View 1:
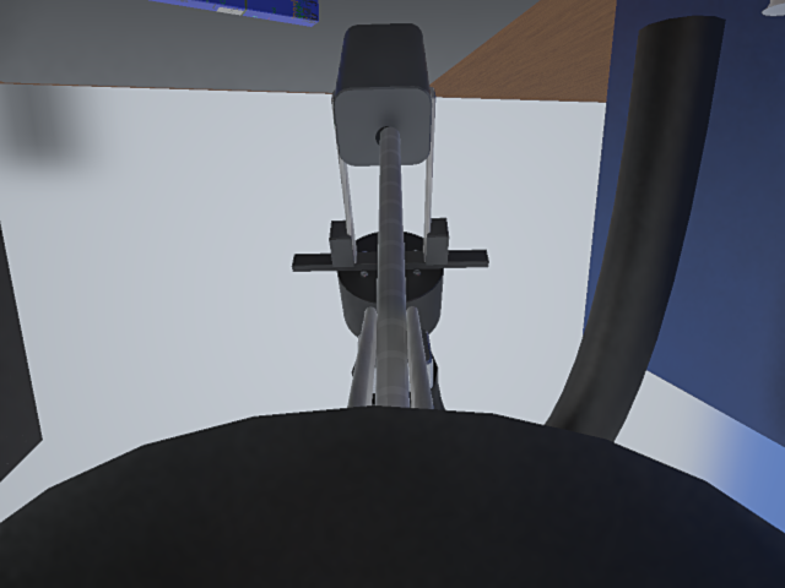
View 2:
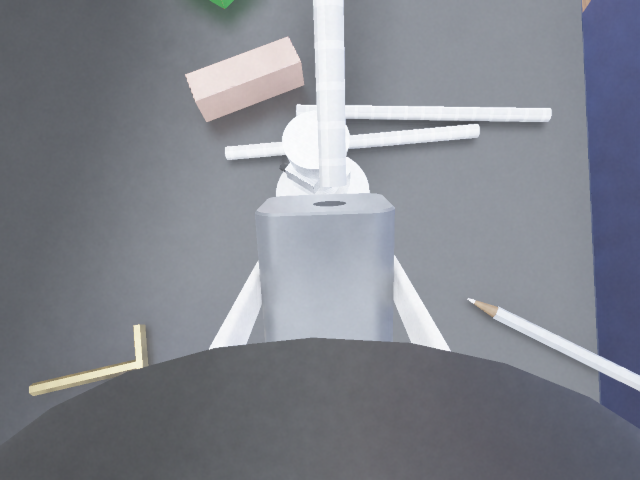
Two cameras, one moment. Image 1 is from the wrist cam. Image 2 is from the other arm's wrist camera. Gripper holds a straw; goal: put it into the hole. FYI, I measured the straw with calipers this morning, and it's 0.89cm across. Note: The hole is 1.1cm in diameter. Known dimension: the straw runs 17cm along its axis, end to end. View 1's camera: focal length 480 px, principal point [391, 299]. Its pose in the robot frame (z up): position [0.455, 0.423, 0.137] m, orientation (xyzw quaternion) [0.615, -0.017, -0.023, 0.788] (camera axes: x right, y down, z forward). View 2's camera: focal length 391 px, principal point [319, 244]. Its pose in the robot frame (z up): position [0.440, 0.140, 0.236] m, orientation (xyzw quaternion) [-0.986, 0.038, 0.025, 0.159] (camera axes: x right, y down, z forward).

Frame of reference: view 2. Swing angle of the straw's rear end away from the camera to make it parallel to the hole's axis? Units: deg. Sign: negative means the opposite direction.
1.0
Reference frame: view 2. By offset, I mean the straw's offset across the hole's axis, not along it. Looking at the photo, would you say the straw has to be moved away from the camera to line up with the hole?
No
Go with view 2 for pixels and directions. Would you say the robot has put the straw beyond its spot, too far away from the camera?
Yes
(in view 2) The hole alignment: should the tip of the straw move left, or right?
left
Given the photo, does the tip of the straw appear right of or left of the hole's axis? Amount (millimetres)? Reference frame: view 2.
right, 1 mm
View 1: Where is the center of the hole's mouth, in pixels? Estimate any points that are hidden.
[387, 137]
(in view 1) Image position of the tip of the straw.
[390, 136]
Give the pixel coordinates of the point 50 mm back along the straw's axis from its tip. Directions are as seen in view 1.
[390, 205]
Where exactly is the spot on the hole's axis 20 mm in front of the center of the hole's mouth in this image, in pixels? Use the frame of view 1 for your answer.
[387, 161]
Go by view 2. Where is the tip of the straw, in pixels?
[332, 185]
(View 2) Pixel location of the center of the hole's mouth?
[329, 203]
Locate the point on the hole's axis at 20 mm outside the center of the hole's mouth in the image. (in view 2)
[327, 140]
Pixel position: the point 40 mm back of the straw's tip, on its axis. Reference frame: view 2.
[329, 52]
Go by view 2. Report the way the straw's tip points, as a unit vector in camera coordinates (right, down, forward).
[0.03, 0.96, 0.28]
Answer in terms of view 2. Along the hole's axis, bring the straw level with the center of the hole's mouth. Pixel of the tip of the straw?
[333, 201]
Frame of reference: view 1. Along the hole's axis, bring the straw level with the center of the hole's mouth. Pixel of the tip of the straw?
[389, 130]
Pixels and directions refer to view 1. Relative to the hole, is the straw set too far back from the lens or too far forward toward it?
Too far forward toward the lens, 4 mm.
